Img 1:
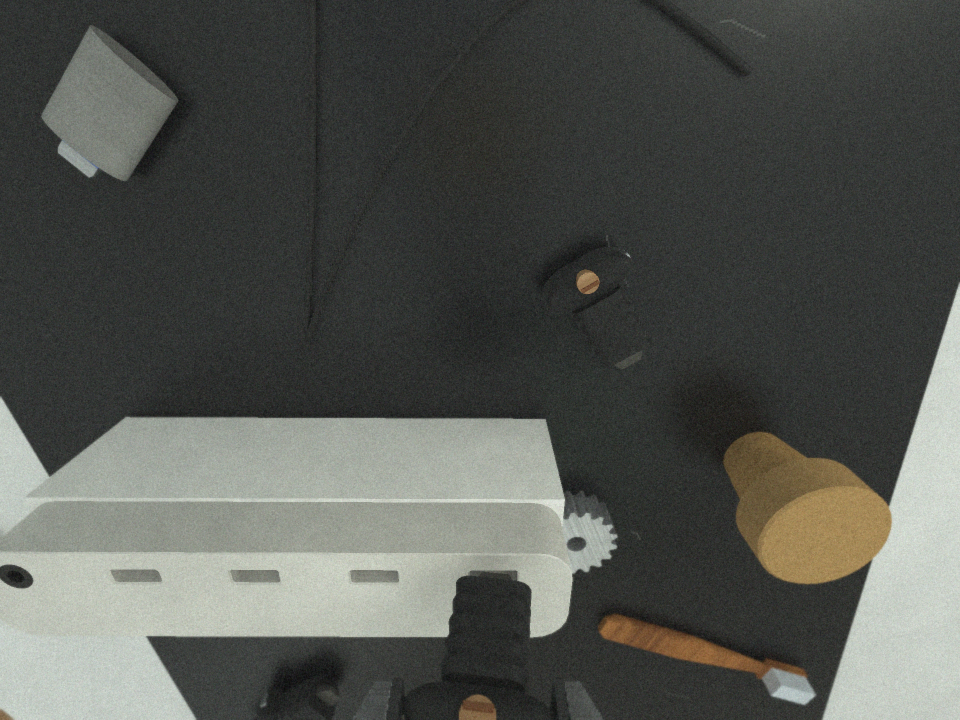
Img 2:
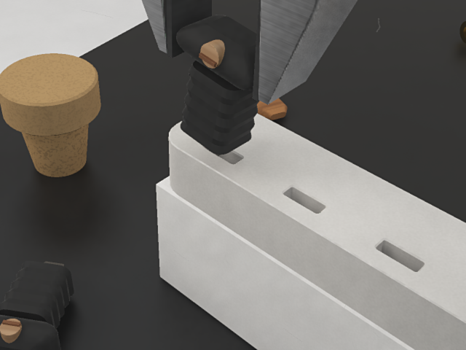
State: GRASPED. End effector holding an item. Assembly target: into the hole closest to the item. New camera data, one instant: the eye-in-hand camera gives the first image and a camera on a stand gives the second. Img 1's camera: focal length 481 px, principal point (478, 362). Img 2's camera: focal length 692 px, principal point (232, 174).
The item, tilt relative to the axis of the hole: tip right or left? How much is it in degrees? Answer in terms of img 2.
Left, 8°
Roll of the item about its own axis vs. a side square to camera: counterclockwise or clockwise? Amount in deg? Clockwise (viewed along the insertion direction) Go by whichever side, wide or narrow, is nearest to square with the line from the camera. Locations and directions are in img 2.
Clockwise, 36°
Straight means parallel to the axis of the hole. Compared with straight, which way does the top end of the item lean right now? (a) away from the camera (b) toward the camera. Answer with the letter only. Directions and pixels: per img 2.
b
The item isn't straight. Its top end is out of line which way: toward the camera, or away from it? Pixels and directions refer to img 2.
toward
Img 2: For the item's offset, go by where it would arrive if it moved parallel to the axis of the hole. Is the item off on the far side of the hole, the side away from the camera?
No
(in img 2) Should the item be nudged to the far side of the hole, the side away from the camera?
Yes
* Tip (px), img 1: (495, 575)
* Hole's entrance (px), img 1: (493, 578)
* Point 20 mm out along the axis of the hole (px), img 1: (496, 647)
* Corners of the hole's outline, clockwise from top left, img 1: (469, 571), (517, 571), (517, 584), (469, 584)
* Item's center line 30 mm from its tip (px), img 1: (482, 697)
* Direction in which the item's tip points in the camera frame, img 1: [0.13, -0.47, 0.87]
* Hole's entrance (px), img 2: (223, 151)
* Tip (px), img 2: (212, 149)
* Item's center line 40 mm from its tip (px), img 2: (234, 39)
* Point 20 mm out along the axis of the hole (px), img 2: (224, 99)
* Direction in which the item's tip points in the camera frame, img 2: [-0.17, 0.74, 0.65]
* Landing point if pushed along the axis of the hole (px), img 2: (212, 157)
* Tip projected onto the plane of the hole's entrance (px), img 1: (495, 565)
